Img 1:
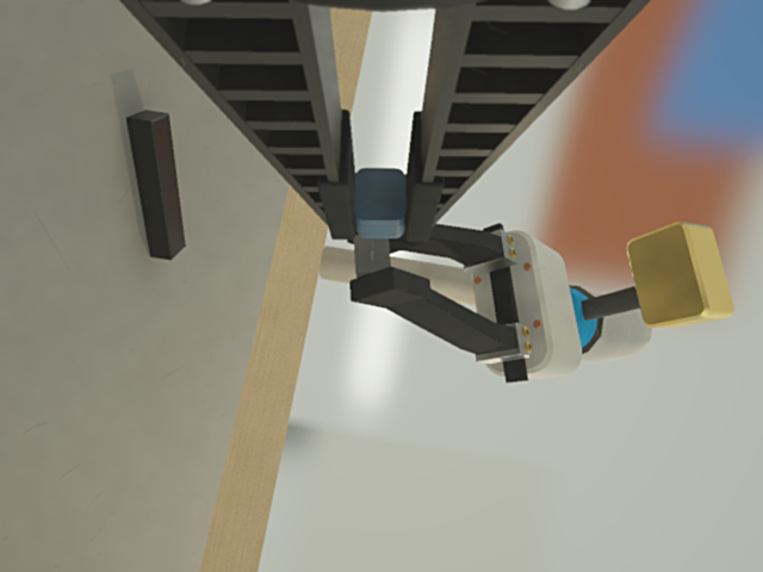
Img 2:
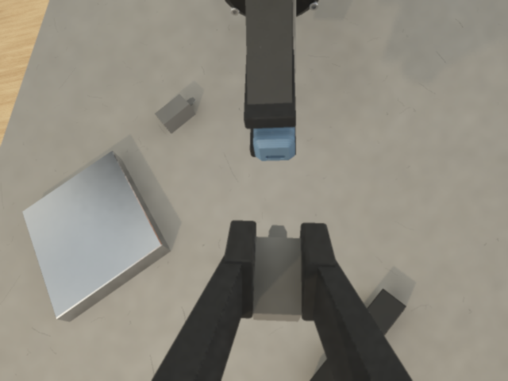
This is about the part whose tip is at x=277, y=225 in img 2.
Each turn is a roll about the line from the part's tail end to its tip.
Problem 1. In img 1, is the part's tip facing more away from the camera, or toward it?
Toward
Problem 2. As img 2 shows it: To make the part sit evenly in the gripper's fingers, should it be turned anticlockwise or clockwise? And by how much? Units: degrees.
0°
